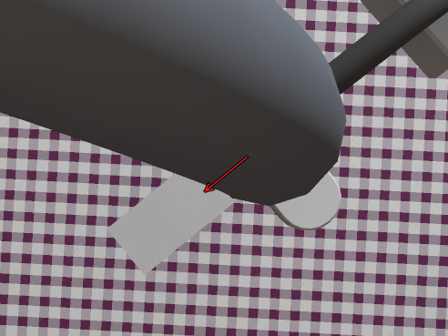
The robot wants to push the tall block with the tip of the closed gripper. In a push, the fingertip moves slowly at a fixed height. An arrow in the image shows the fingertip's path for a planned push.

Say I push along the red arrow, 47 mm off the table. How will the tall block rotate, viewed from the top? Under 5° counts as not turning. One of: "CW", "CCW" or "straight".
straight
